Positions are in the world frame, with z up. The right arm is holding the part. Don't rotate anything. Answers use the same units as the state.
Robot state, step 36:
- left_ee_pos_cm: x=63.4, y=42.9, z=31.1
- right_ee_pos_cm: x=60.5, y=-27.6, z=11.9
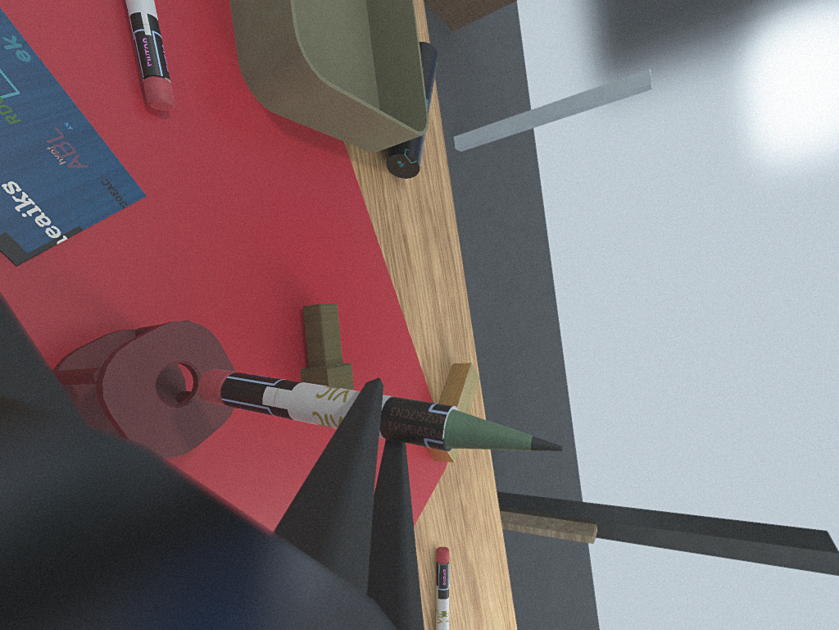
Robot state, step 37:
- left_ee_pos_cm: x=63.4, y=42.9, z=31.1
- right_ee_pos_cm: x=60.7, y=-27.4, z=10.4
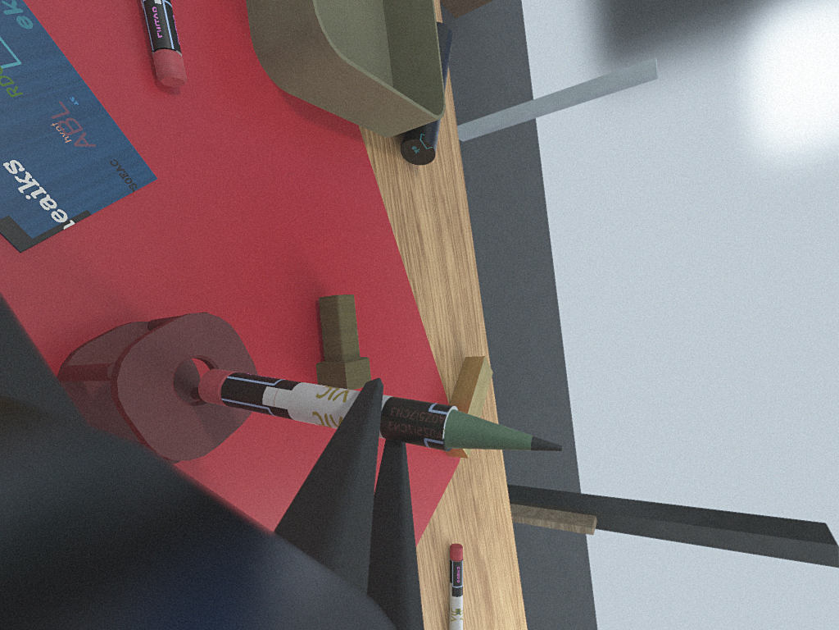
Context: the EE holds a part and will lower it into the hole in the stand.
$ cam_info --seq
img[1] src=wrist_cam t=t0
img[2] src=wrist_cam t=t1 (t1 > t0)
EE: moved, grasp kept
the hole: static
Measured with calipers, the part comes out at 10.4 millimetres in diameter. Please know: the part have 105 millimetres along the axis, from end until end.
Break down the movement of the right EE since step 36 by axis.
x=0.2, y=0.2, z=-1.5
